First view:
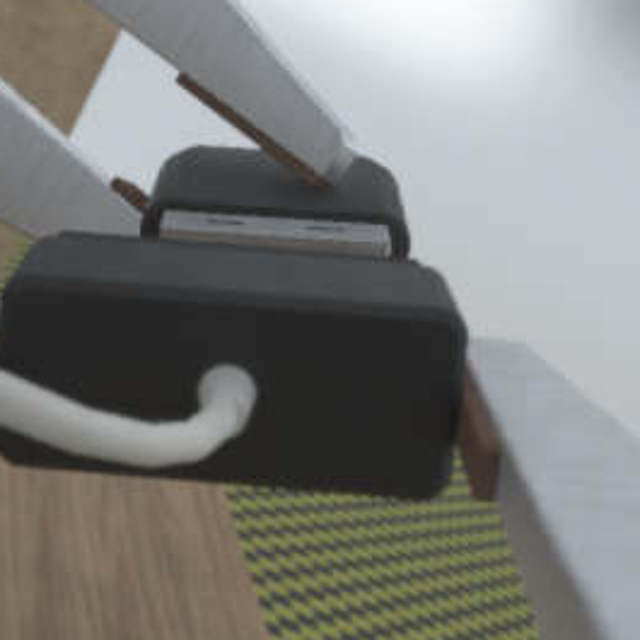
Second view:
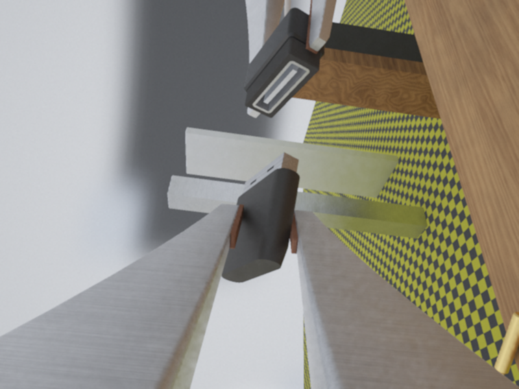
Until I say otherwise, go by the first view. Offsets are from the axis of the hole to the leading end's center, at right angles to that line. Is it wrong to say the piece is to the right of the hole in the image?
No

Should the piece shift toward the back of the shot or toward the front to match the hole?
Toward the front

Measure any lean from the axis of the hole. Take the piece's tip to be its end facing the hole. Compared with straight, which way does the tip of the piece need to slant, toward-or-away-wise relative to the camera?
Toward the camera
